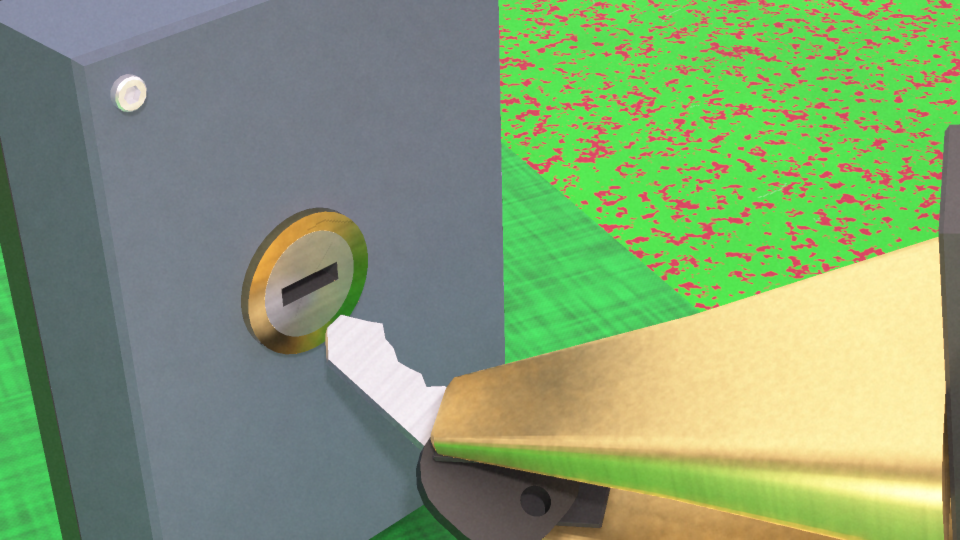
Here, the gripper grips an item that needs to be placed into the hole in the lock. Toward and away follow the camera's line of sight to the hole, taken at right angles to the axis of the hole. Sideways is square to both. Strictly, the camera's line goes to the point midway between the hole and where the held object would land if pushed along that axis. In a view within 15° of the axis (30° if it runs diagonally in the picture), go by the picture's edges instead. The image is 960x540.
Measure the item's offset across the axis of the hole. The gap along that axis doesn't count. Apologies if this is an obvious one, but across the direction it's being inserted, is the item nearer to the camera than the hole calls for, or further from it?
further
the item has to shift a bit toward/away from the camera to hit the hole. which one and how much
toward, 4 mm
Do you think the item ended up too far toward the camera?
No
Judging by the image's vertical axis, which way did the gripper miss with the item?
Down
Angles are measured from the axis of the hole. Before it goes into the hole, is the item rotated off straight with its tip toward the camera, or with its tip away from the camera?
It's rotated with its tip toward the camera.
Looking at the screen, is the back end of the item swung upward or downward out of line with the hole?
downward
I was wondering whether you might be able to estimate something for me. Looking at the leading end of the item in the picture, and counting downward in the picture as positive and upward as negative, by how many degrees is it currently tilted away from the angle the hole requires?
-11°
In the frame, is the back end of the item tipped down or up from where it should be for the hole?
down
